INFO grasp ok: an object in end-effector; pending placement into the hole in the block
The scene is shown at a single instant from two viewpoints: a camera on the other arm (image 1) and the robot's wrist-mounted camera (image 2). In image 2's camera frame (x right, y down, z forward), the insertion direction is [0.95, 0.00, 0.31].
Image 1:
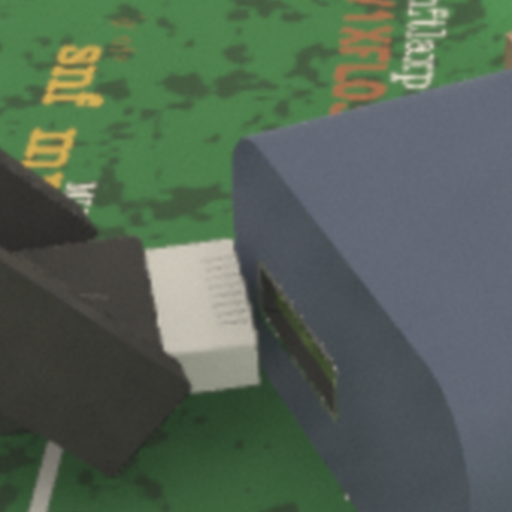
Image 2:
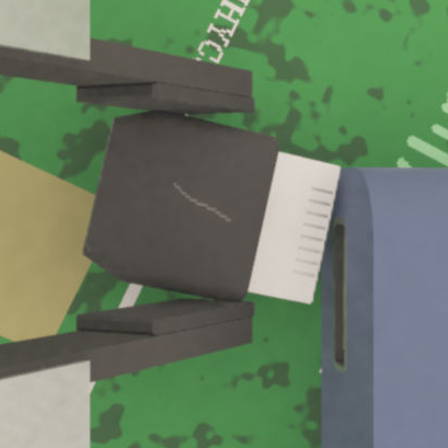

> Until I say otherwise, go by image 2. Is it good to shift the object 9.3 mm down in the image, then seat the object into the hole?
No. Tilt the object's tail end 13° down in the image, pivoting on its tip. Then make that move, and push it straight in.
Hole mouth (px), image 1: [297, 339]
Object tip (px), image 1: [246, 309]
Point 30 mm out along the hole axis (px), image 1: [31, 410]
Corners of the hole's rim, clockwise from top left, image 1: [260, 265], [334, 369], [335, 416], [262, 311]
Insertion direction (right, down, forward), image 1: [0.95, -0.27, 0.12]
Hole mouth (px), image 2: [339, 294]
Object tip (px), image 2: [322, 234]
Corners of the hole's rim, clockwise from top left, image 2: [334, 223], [344, 224], [344, 367], [334, 361]
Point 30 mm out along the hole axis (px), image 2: [140, 300]
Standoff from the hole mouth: 2.4 mm
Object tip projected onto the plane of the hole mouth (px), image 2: [338, 234]
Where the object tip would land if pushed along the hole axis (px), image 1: [267, 303]
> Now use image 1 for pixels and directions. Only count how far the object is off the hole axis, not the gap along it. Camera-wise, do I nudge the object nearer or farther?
nearer
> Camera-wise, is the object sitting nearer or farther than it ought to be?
farther
